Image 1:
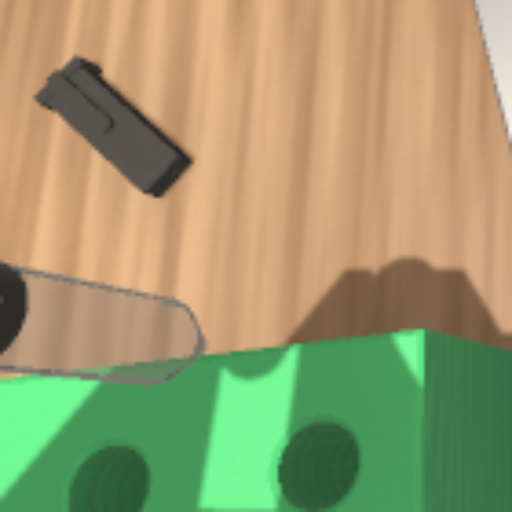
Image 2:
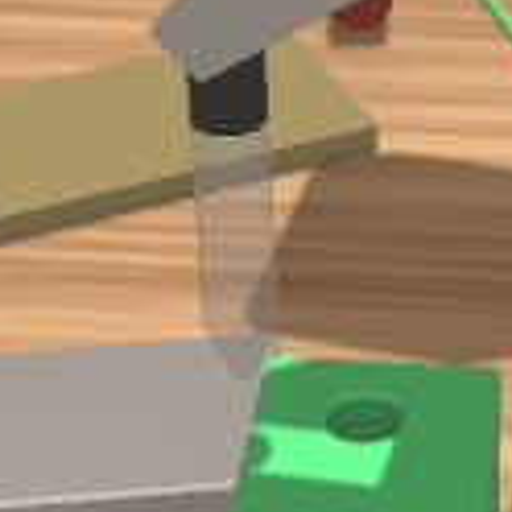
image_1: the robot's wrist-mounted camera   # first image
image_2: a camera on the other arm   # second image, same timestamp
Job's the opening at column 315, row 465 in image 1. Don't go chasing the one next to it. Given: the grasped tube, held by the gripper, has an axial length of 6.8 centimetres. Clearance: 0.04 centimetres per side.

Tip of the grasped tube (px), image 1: (197, 347)
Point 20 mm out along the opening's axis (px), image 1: (221, 467)
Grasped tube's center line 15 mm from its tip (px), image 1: (112, 334)
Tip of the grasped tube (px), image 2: (243, 375)
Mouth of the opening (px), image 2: (364, 416)
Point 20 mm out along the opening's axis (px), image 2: (360, 273)
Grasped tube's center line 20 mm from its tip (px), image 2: (235, 224)
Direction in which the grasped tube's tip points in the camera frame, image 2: [0.04, 0.86, 0.52]
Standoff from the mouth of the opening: 11.1 mm
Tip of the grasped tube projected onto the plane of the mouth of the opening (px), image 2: (248, 453)
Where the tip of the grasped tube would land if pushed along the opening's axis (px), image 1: (249, 354)
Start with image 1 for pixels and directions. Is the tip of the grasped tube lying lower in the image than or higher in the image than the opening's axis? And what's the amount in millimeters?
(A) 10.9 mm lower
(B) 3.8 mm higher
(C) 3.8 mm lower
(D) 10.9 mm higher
D
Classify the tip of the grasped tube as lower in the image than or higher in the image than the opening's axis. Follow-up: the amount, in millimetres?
Higher, 10.9 mm
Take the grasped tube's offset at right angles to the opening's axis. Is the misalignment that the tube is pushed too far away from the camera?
Yes
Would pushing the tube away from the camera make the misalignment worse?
Yes
